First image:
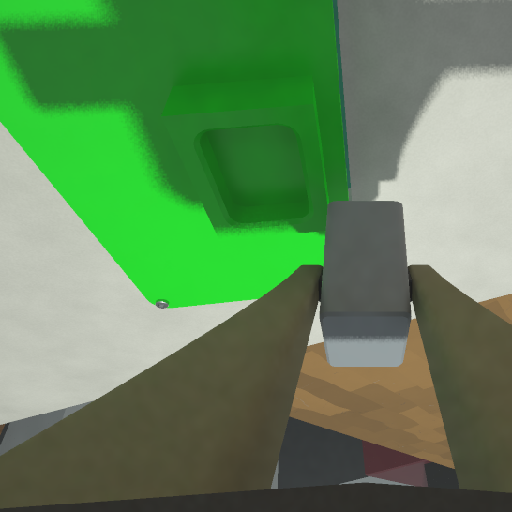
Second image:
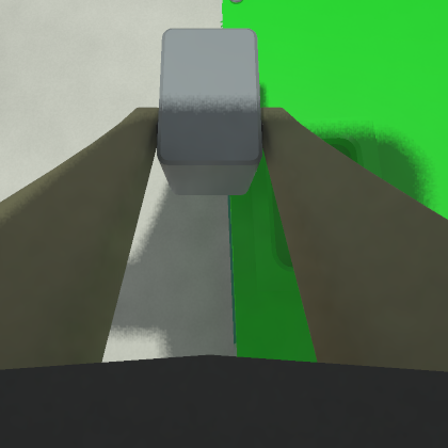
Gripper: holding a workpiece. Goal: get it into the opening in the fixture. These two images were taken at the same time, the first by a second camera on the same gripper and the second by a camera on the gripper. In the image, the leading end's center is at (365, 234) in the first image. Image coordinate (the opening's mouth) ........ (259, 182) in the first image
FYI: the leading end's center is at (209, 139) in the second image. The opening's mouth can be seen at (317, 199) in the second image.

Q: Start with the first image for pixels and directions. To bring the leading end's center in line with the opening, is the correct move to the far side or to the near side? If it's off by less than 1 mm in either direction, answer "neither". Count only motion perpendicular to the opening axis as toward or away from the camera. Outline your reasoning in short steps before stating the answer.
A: Leading end at (365, 234), opening at (259, 182)
Gap along the axis ≈ 9.2 mm
Pushed straight in, it lands at (362, 212)
Its miss has a component of 32.1 px to the far side
Scale that way ≈ 2.44 px/mm
Offset = 32.1 / 2.44 = 13.2 mm
=> Near side
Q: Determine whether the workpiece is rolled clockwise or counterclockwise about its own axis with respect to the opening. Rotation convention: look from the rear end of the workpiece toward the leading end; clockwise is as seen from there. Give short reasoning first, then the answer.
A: Across its leading end, its midline runs from (333, 234) to (397, 234)
Matched to the opening, that would run from (333, 235) to (397, 233)
So it's rolled about 2° clockwise
=> Clockwise
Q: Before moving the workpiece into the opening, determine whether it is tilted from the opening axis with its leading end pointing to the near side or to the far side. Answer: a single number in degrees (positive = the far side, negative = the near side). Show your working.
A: If it were straight, the workpiece would be seen about 49° from end-on
It's seen about 50° from end-on
Its rear end leans 50 - 49 = 1° to the far side, so its leading end points to the near side
=> -1
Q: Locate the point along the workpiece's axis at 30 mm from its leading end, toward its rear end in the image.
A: (365, 325)
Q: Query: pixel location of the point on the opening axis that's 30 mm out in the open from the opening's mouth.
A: (252, 267)
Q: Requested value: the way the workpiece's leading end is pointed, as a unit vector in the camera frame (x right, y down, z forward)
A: [0.00, -0.79, 0.62]
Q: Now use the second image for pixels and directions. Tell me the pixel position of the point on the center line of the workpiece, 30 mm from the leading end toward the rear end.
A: (209, 100)
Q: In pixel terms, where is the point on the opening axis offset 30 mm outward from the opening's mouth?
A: (333, 180)
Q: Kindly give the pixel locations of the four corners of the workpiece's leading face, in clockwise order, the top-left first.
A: (176, 90), (243, 90), (246, 192), (173, 192)
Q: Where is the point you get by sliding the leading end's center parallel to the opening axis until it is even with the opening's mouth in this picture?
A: (212, 147)
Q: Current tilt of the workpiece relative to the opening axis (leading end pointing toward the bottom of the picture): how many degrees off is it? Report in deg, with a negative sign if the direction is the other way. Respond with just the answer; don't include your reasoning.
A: 2
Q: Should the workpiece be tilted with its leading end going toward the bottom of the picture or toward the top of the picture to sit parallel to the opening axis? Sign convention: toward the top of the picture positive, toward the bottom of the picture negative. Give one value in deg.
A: 2
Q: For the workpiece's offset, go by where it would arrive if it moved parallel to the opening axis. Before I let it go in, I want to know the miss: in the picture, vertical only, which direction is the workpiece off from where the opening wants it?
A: Up
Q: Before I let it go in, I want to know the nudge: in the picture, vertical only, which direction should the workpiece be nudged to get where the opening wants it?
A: Down
